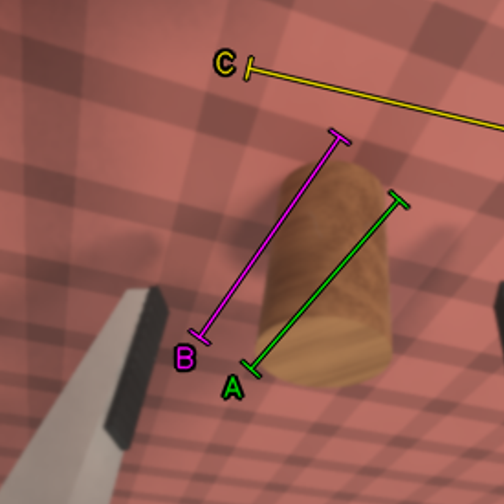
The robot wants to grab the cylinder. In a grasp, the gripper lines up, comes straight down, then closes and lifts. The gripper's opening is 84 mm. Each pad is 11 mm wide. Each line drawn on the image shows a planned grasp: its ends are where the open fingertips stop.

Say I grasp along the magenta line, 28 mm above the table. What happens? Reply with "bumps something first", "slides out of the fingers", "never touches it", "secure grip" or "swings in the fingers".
slides out of the fingers
